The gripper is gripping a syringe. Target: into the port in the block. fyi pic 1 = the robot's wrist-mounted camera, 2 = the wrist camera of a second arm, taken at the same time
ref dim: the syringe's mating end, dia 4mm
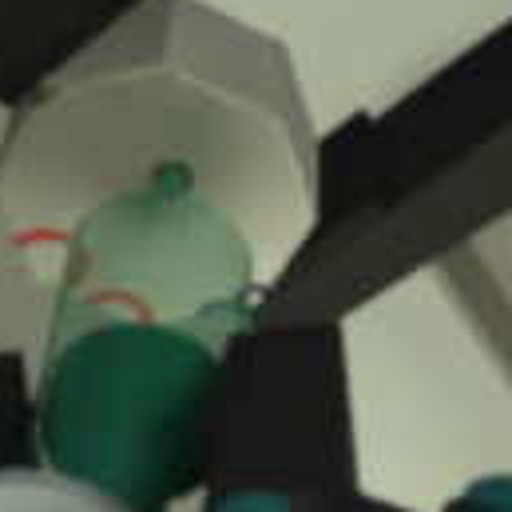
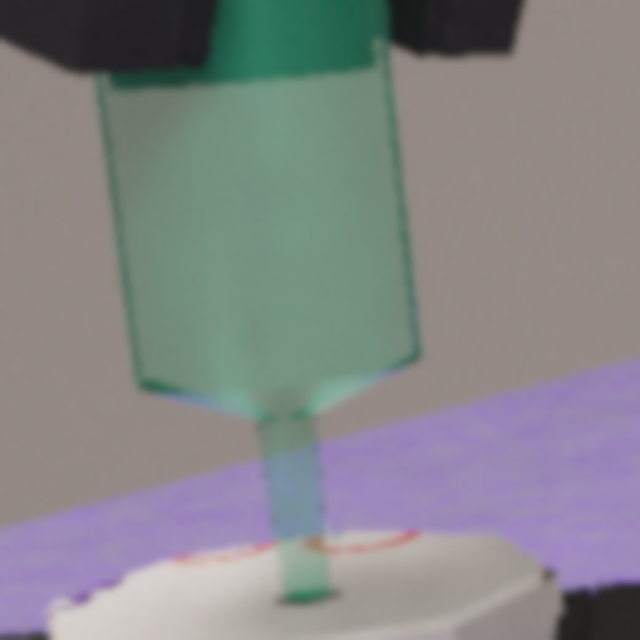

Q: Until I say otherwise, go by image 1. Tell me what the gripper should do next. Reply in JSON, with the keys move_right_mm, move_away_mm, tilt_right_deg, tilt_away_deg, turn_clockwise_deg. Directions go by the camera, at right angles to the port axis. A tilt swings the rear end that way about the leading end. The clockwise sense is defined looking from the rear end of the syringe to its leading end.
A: {"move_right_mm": -0.1, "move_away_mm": 0.2, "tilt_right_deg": 0, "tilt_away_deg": 0, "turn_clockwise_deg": 0}
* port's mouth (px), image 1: (171, 179)
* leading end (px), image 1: (172, 178)
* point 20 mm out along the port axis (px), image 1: (154, 296)
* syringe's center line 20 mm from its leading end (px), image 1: (155, 295)
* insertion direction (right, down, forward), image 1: [-0.01, -0.60, 0.80]
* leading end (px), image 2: (307, 595)
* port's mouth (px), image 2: (307, 597)
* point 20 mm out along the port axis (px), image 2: (271, 300)
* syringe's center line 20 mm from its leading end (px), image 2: (271, 298)
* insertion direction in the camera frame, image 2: [0.09, 0.98, 0.19]
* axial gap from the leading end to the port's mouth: 0.2 mm
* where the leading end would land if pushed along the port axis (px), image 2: (307, 597)
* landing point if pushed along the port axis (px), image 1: (172, 177)
